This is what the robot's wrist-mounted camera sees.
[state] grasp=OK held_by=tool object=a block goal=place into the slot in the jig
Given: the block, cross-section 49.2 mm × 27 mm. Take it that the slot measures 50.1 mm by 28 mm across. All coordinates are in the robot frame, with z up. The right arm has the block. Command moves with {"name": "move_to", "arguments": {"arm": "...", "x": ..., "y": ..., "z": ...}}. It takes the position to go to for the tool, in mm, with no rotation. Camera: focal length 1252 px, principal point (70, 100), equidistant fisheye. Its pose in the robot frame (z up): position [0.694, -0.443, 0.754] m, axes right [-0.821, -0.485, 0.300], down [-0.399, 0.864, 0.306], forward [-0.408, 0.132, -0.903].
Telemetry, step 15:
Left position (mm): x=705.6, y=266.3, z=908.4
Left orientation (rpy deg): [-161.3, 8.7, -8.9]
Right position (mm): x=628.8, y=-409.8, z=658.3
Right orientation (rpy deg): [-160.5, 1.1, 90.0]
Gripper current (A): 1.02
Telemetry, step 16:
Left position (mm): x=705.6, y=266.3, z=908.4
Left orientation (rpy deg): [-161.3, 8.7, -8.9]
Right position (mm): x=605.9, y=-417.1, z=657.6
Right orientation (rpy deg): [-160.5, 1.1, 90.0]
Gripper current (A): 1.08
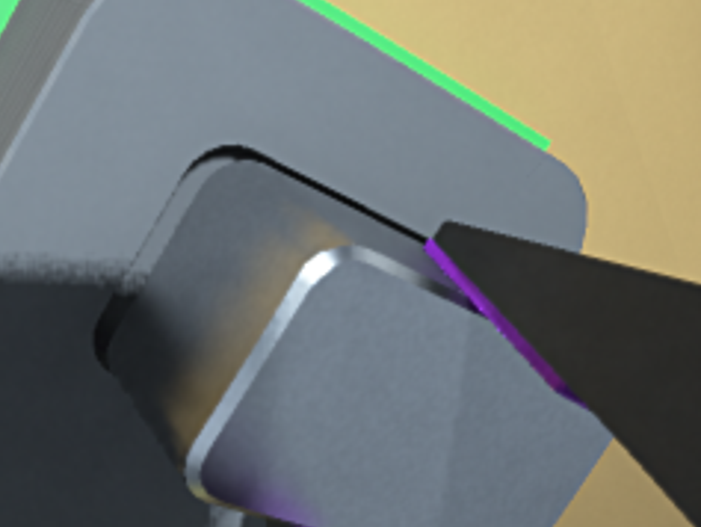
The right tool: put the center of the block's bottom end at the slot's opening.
{"name": "move_to", "arguments": {"arm": "right", "x": 605.9, "y": -417.1, "z": 655.2}}

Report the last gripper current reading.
1.08 A

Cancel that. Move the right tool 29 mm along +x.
{"name": "move_to", "arguments": {"arm": "right", "x": 634.9, "y": -417.1, "z": 657.6}}
